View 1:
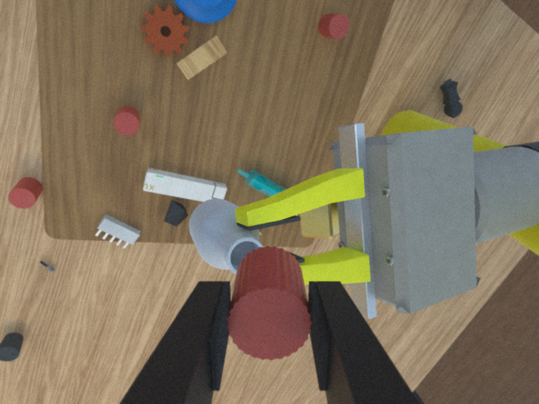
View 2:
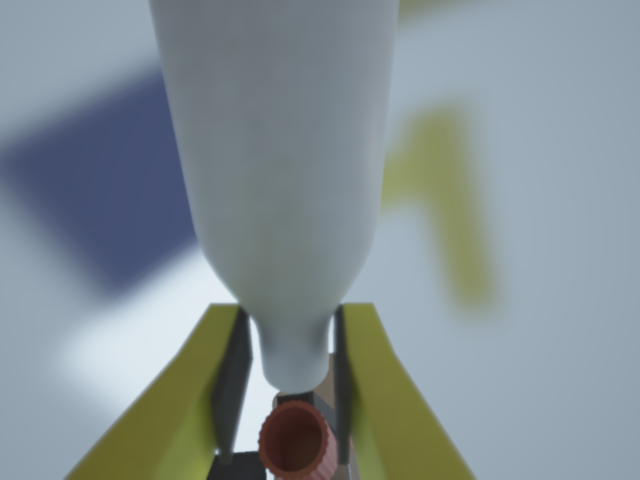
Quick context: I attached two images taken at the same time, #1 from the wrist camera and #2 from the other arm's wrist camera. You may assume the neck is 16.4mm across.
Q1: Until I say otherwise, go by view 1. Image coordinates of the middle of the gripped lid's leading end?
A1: [269, 276]
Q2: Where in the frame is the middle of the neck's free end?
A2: [246, 257]
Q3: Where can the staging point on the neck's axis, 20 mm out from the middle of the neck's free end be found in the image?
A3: [259, 271]
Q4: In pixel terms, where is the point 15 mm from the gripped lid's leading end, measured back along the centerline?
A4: [269, 302]
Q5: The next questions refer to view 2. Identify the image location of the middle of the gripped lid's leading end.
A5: [292, 438]
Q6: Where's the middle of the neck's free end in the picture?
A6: [295, 365]
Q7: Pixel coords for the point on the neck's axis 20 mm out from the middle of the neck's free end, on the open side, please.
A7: [297, 413]
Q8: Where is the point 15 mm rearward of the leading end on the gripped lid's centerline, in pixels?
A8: [302, 448]
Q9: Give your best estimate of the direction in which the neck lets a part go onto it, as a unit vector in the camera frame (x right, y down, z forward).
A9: [0.00, -0.84, -0.55]
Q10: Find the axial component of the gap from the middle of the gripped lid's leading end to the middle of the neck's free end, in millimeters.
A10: 31.6
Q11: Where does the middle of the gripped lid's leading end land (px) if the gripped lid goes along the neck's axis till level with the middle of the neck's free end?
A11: [287, 366]
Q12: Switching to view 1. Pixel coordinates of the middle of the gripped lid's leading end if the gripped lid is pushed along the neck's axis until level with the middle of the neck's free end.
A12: [246, 252]
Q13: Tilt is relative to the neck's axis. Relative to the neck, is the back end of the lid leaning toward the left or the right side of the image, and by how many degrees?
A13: Toward the left side, 17 degrees
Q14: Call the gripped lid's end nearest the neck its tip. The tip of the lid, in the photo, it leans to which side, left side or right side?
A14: right
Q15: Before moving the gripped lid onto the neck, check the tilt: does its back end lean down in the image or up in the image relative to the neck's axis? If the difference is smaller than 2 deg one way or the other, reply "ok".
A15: down
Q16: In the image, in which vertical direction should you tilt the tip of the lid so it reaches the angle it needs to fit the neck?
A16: Down
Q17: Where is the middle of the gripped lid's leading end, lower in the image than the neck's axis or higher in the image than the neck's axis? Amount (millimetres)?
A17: 1.9 mm higher
